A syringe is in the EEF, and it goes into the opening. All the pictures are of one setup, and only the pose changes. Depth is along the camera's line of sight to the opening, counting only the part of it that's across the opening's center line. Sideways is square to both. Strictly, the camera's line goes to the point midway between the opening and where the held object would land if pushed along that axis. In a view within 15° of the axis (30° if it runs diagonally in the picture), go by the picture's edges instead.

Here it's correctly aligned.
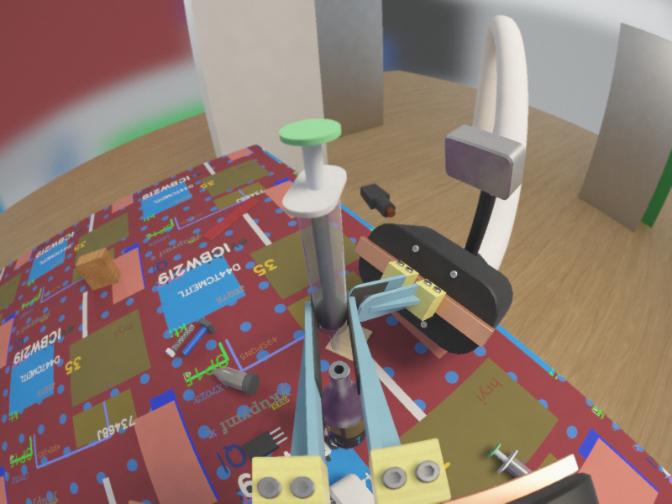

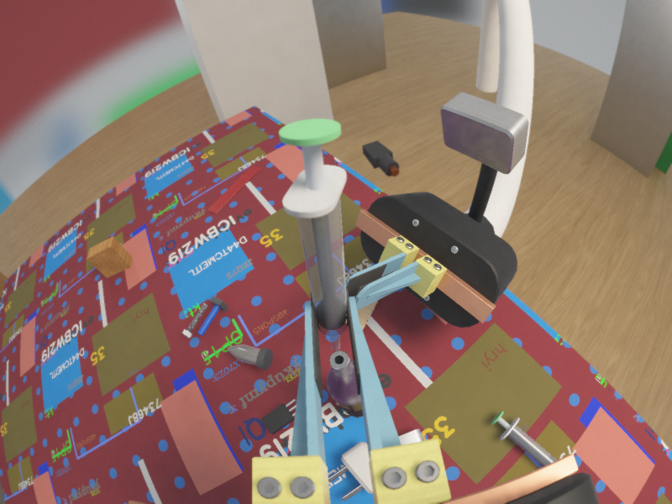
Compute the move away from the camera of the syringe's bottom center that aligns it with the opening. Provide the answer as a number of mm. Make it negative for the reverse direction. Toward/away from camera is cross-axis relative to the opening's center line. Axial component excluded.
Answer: 3.9
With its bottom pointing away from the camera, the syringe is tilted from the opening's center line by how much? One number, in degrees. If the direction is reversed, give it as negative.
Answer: -7.9
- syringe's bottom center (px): [336, 347]
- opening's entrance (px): [339, 359]
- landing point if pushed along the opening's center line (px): [344, 365]

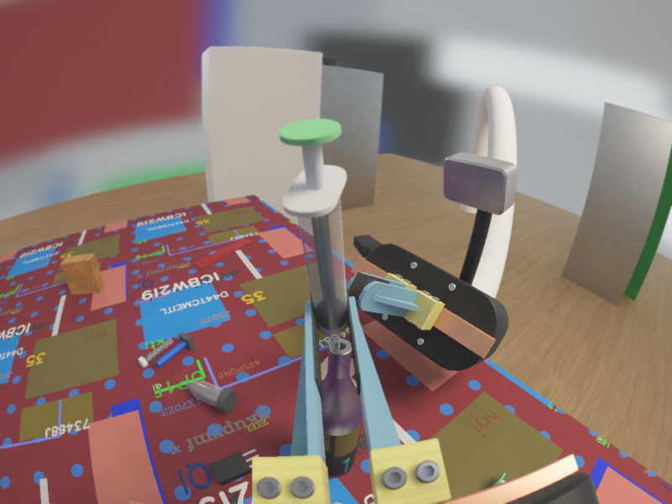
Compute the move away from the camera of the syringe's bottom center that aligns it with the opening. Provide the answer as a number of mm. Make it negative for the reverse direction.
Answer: 2.5
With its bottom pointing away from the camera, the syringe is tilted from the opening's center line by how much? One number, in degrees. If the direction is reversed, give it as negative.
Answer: 15.2
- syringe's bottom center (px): [336, 347]
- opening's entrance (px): [340, 345]
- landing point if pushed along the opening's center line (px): [335, 349]

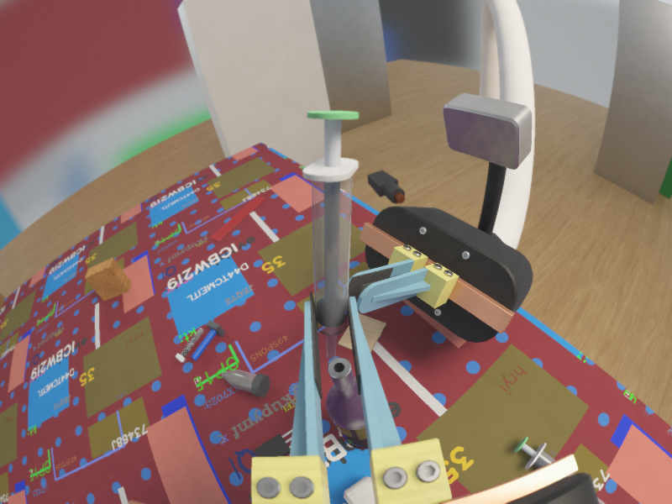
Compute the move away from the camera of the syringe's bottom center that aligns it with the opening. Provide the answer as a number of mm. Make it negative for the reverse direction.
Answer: -1.1
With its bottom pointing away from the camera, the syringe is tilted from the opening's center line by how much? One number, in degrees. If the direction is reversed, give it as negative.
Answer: -10.6
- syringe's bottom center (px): [331, 357]
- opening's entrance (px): [339, 367]
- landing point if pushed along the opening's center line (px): [335, 366]

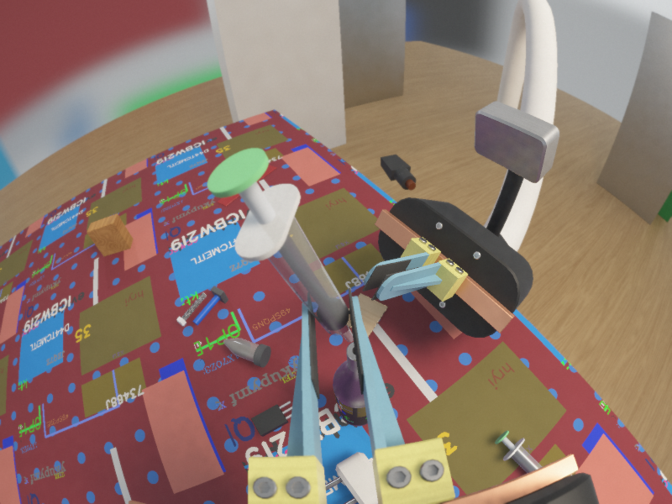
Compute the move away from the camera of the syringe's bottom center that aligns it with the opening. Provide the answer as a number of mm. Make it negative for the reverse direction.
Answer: -0.4
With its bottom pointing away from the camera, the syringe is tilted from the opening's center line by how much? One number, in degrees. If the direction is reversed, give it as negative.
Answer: 4.0
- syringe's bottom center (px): [350, 338]
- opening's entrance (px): [357, 350]
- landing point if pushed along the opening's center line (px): [351, 350]

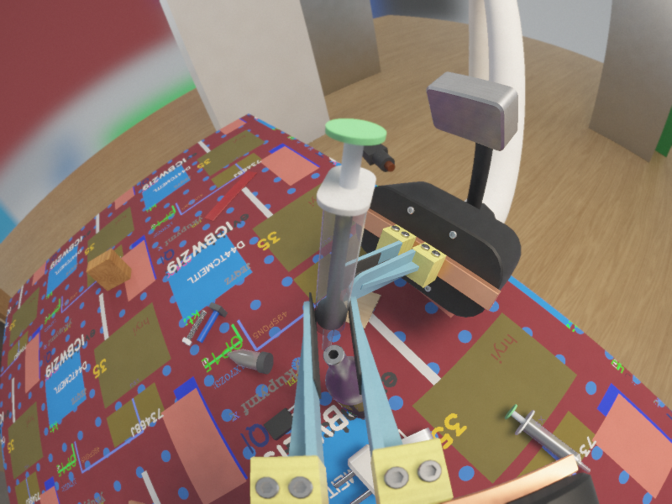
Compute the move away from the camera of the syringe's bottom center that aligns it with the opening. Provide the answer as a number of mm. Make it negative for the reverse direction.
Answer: 2.7
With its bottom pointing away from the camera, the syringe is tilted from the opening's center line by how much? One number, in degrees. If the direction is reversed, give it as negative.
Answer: -0.3
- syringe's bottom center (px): [326, 348]
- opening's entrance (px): [333, 354]
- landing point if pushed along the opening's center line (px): [334, 360]
